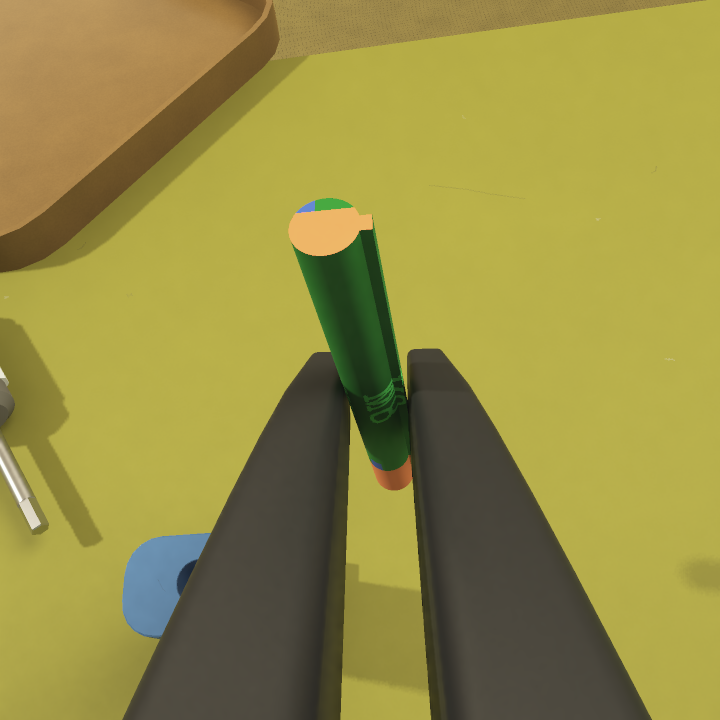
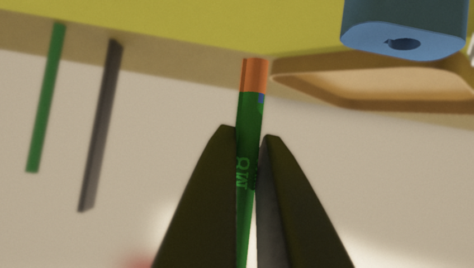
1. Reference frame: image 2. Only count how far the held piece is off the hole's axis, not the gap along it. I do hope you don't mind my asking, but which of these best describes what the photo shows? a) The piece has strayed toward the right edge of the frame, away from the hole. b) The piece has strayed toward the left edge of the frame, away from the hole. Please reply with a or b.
b

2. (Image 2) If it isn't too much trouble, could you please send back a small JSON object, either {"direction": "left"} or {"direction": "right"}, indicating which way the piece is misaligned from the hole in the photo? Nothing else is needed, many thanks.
{"direction": "left"}

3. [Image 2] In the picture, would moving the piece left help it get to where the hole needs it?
No

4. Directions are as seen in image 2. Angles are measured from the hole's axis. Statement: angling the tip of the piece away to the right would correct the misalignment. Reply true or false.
true

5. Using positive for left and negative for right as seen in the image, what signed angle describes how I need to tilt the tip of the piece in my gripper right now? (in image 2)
-2°

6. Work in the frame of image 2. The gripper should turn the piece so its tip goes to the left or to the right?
So the tip goes to the right.

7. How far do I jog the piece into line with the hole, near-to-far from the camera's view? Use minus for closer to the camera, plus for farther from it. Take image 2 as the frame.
-4.7 mm

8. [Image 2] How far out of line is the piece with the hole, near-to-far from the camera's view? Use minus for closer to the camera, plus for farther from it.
+4.7 mm

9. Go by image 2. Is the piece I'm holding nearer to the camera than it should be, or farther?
It's farther than it should be.

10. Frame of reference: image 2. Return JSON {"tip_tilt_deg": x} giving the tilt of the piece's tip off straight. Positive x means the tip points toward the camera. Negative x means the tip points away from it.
{"tip_tilt_deg": 5}

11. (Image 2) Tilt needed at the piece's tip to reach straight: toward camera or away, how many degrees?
Away, 5°
